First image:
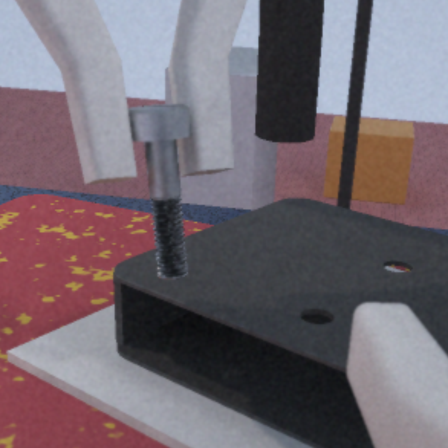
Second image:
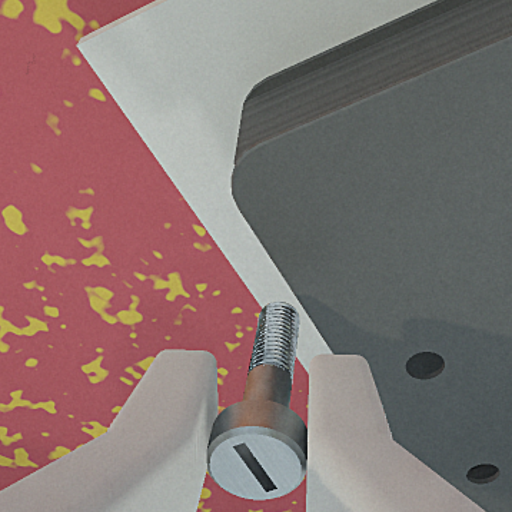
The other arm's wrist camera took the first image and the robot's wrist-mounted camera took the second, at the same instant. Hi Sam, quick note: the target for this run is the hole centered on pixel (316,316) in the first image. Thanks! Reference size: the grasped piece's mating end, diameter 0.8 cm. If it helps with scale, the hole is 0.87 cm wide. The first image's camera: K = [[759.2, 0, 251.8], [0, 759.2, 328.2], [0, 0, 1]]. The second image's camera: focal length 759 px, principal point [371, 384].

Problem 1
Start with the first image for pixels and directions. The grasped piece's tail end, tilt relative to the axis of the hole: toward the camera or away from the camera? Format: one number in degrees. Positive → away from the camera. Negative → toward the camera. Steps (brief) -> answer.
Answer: Tip at [173, 275]
30 mm back along its center line: [161, 155]
If it were straight, that would be at [173, 158]
The difference has a component of 4.2 px away from the camera
At about 1.2 px/mm, that's 4.2 / 1.2 = 3.5 mm
Its tail end leans asin(3.5 / 30) = 7° that way, so its tip points toward the camera
=> 7
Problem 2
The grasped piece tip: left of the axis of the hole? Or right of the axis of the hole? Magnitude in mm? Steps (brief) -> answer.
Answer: Tip at [173, 275], hole at [316, 316]
Gap along the axis ≈ 7.8 mm
Pushed straight in, it lands at [173, 302]
Its miss has a component of 143.9 px left
Scale that way ≈ 3.89 px/mm
Offset = 143.9 / 3.89 = 37.0 mm
=> Left, 37.0 mm
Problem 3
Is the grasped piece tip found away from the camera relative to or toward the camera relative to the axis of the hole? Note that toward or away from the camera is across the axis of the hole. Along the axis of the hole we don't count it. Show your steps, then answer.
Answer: The first image: tip at [173, 275], hole at [316, 316]
The second image: tip at [279, 317], hole at [425, 365]
Let g be the gap along the axis, d the offset away from the first image's camera, and s the offset to the right in the first image
s ≈ -37.0 mm
In the first image it looks 6.9 mm out along the axis: 0.9 g + 0.44 d + 0.05 s = 6.9
In the second image it looks -12.7 mm out along the axis: 0.71 g - 0.55 d + 0.44 s = -12.7
Solving: g = 7.9 mm, d = 3.7 mm
=> Away
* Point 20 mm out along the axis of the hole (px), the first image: [324, 242]
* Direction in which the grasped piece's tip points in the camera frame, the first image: [0.06, 0.93, 0.36]
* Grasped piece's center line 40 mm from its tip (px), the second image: [256, 462]
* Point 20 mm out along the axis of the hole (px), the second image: [433, 435]
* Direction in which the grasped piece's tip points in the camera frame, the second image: [-0.01, -0.61, 0.79]
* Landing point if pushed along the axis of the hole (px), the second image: [281, 292]
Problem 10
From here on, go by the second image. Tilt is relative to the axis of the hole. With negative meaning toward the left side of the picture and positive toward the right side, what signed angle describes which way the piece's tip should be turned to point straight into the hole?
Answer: -2°
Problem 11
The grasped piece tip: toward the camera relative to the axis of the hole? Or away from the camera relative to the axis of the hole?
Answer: Toward
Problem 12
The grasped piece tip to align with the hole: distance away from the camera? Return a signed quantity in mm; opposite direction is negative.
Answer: 22.6
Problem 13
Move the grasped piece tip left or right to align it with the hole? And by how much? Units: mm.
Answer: Right, 29.5 mm
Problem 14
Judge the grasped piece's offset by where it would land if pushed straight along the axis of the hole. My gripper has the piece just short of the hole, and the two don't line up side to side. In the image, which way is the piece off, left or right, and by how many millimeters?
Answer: Left, 29.5 mm
